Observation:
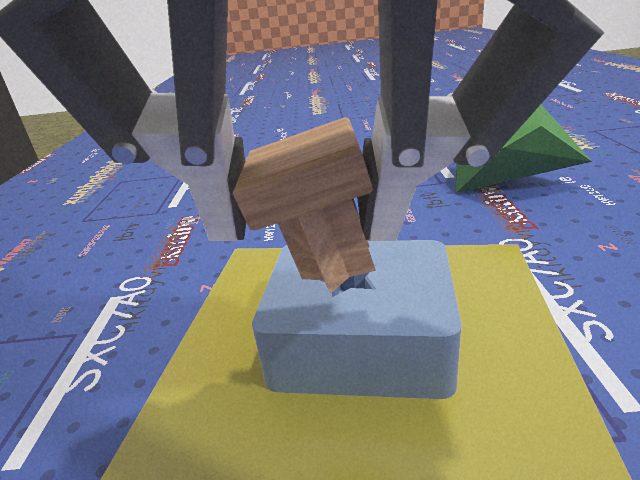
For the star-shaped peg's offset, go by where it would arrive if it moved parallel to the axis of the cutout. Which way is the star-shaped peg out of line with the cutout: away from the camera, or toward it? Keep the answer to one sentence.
It is out of line toward the camera.
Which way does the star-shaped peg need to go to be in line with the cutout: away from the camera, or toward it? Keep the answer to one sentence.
It needs to go away from the camera.
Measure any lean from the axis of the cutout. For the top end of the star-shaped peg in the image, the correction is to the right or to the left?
right
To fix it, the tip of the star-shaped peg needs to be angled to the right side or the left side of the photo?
It needs to be angled to the left side.
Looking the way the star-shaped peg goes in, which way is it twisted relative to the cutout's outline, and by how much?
Counterclockwise, 10°
